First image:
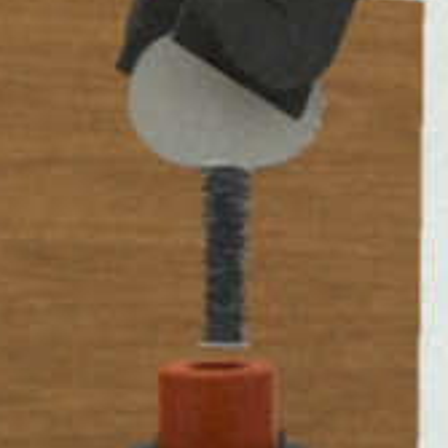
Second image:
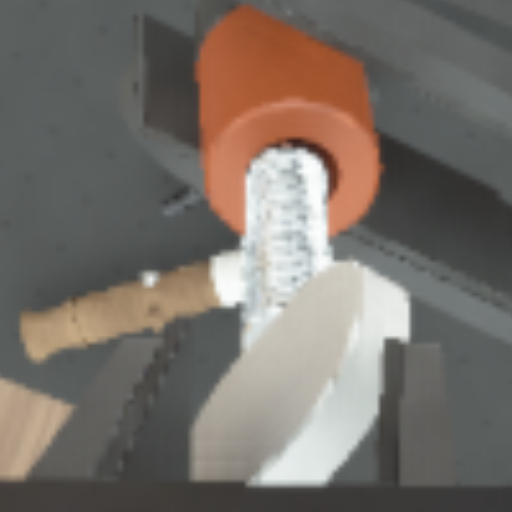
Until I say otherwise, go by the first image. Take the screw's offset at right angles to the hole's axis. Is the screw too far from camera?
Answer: Yes

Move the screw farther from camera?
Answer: No

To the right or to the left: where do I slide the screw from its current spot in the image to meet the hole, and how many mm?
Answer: To the left, 0.8 mm

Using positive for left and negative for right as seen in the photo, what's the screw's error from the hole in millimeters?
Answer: -0.8 mm

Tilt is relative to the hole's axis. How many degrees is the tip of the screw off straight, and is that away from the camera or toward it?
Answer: 5°, toward the camera
